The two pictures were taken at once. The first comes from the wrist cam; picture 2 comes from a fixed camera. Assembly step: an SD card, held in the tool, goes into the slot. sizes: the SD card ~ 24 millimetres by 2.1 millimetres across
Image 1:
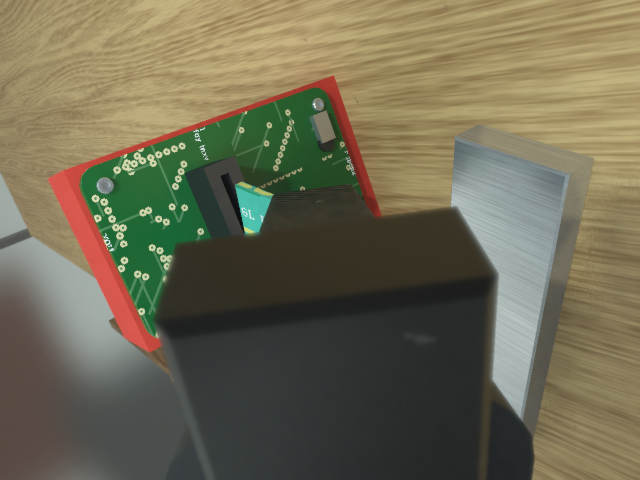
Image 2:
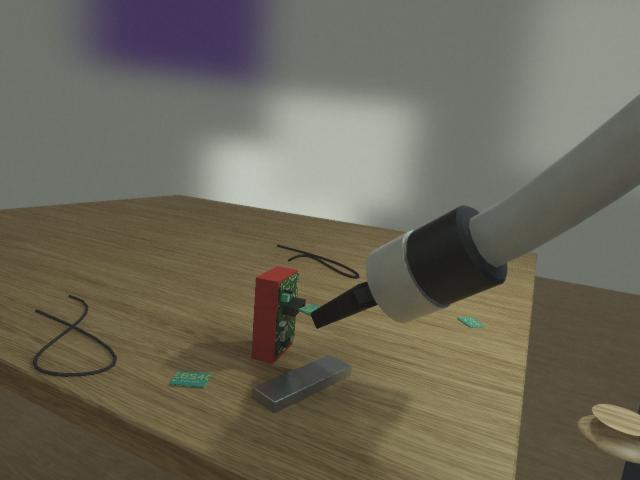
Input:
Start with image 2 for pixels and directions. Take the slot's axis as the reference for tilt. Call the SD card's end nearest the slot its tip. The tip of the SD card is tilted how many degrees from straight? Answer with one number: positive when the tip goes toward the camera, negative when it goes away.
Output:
-18°

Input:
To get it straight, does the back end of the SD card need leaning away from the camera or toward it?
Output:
Away from the camera

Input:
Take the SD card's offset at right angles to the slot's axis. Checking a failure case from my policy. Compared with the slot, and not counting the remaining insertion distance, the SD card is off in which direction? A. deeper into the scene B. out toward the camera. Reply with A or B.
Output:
B

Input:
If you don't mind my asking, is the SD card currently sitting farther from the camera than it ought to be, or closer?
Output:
closer

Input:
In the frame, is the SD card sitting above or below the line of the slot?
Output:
Above

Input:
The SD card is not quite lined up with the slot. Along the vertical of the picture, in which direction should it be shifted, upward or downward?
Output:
Downward

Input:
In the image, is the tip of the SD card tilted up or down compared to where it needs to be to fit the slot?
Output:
up

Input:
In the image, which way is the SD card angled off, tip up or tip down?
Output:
Tip up

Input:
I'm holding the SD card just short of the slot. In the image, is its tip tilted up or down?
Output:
Up
